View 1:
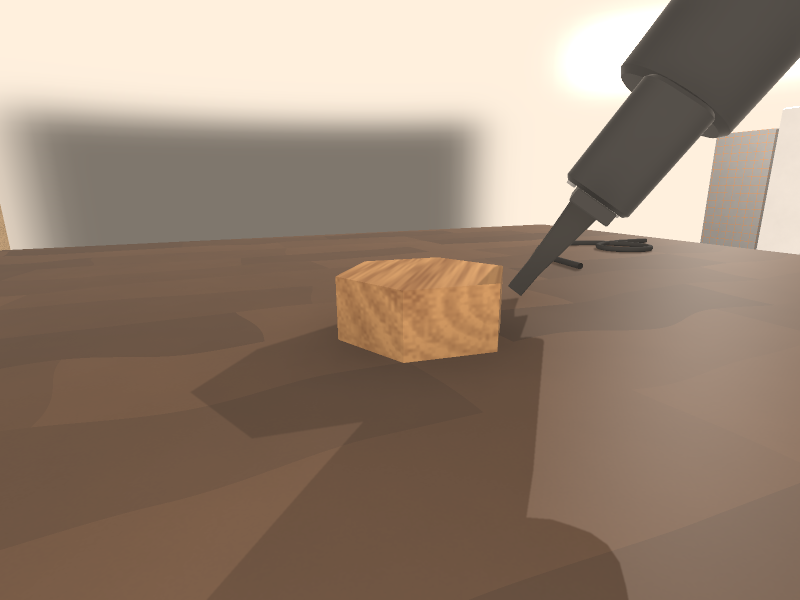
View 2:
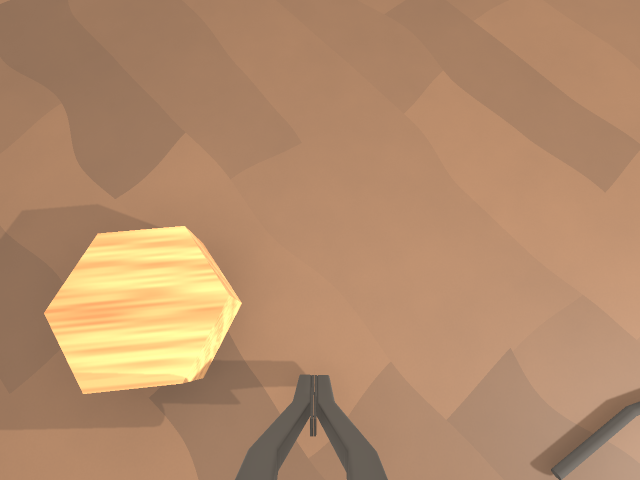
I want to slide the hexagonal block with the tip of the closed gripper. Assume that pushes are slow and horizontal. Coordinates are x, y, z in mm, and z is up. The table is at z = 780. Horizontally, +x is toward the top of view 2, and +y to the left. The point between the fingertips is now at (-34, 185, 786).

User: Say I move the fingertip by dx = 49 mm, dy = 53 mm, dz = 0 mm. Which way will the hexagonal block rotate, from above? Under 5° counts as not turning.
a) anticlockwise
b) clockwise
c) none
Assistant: a
